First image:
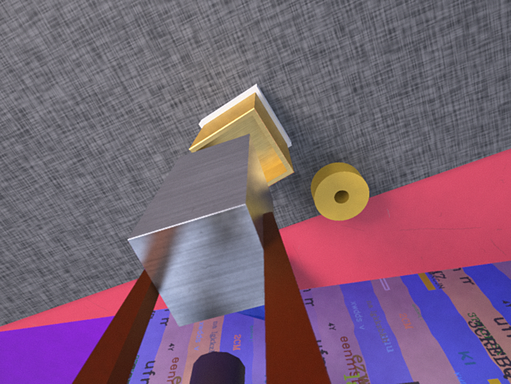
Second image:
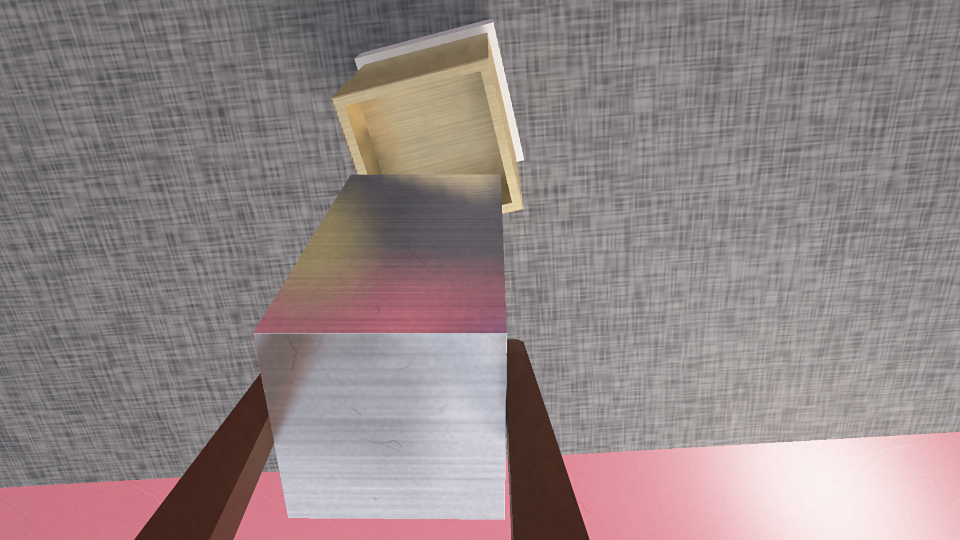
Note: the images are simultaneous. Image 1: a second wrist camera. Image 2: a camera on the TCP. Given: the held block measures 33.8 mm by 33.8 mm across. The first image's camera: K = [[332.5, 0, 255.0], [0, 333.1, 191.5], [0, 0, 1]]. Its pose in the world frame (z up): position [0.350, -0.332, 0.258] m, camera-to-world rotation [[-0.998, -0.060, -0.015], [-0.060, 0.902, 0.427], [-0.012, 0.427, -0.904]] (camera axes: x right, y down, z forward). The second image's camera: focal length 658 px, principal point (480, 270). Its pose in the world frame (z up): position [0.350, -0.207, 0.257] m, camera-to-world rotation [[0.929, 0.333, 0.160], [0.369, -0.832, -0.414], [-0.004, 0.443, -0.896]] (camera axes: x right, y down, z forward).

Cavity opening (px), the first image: (242, 161)
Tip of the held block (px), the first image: (227, 178)
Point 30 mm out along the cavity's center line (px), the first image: (239, 181)
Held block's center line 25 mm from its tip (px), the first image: (222, 202)
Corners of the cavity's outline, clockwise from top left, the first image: (195, 150), (252, 115), (287, 171), (233, 201)
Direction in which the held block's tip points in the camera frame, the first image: [0.00, -0.43, 0.90]
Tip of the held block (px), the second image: (428, 243)
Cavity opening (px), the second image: (431, 155)
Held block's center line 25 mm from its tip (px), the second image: (418, 293)
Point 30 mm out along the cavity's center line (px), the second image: (422, 190)
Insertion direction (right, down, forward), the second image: [0.00, -0.44, 0.90]
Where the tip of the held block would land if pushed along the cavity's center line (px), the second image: (439, 183)
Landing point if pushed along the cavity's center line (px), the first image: (233, 149)

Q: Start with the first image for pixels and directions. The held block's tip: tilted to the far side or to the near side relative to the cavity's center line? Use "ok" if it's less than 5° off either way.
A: ok

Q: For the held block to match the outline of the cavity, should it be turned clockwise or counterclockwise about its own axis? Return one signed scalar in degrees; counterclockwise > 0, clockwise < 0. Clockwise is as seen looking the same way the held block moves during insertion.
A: 13.5

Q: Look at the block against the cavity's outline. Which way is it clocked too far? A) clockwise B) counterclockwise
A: A

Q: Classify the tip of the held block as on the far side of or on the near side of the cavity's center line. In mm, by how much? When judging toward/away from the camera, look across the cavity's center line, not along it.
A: Near side, 6.2 mm

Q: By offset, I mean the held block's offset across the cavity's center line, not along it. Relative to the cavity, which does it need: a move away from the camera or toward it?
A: away
